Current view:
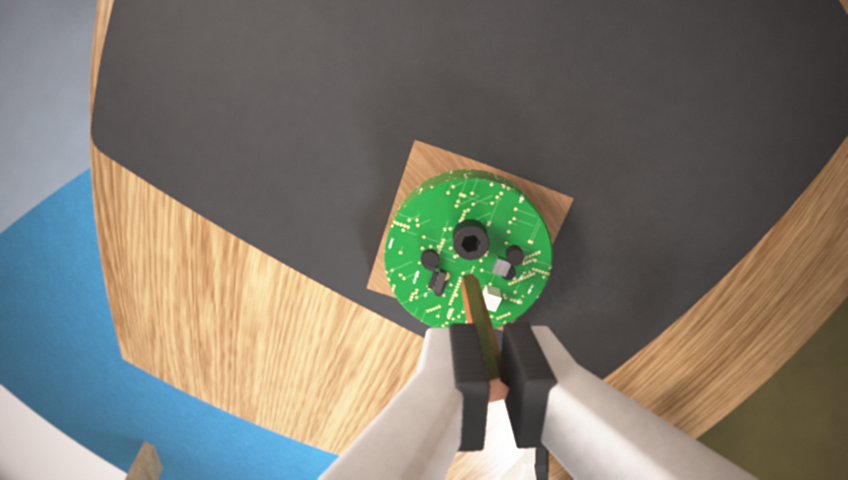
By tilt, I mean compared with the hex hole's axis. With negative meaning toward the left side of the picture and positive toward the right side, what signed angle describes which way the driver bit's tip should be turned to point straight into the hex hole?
+3°
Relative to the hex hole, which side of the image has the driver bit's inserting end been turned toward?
Left
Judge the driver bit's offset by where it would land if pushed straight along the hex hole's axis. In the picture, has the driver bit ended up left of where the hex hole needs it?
Yes
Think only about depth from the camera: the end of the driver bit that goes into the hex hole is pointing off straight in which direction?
Away from the camera
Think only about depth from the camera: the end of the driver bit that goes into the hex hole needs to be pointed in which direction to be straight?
Toward the camera
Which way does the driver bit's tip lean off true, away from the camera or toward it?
Away
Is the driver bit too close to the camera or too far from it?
Too far
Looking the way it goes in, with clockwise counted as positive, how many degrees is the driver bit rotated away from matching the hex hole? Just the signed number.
-6
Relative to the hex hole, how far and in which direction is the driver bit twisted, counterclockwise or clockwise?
It's twisted 6° counterclockwise.
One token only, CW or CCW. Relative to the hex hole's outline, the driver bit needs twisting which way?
CW
